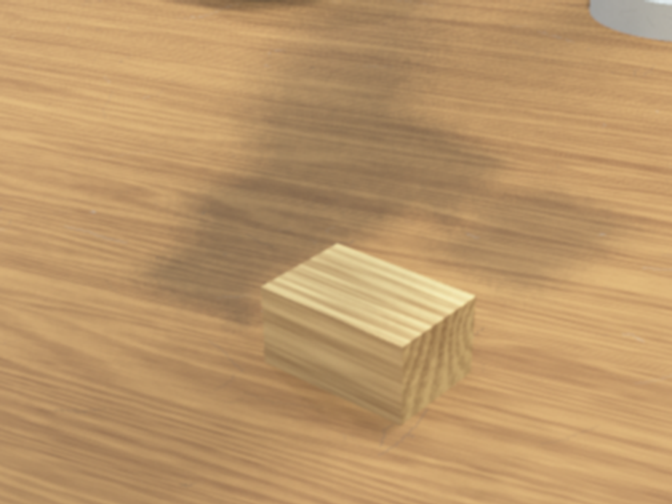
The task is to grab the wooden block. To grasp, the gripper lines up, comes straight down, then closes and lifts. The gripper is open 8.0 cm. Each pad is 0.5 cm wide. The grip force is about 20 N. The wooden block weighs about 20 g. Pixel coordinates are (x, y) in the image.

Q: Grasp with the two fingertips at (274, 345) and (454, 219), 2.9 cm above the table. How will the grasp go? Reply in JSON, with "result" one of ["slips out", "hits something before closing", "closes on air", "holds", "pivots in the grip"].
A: {"result": "closes on air"}
